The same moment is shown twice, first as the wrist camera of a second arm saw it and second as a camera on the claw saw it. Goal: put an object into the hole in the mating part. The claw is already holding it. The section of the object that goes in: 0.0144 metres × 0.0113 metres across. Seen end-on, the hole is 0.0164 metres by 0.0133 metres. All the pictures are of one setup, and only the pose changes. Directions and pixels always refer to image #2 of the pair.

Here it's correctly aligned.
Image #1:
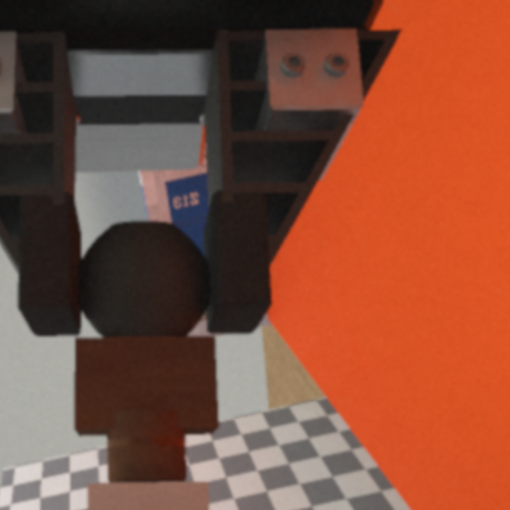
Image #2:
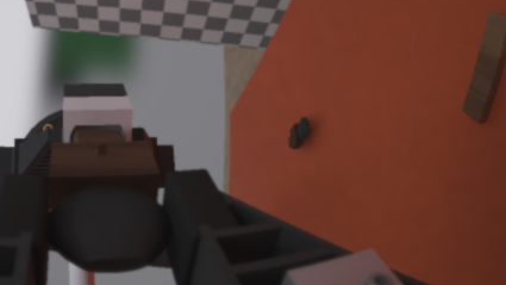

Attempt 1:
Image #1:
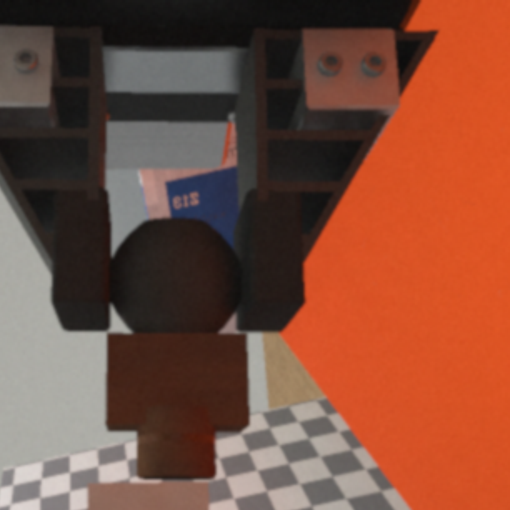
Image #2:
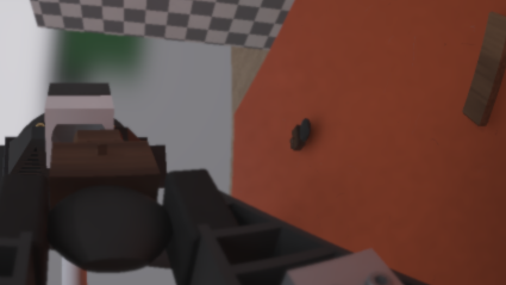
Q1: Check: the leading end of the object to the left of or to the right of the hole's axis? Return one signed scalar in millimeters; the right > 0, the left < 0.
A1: 5.3
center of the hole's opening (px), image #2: (79, 139)
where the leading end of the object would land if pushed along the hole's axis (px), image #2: (97, 140)
